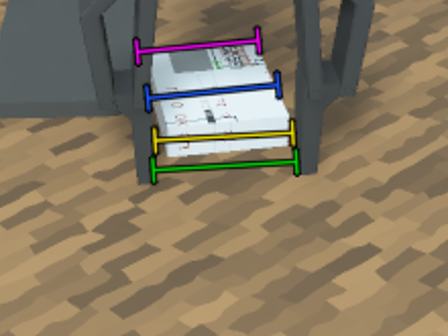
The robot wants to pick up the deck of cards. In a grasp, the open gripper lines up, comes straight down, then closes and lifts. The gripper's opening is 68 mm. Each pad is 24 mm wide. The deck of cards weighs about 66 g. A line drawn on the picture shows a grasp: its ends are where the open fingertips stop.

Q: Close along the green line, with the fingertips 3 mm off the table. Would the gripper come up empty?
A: Yes.
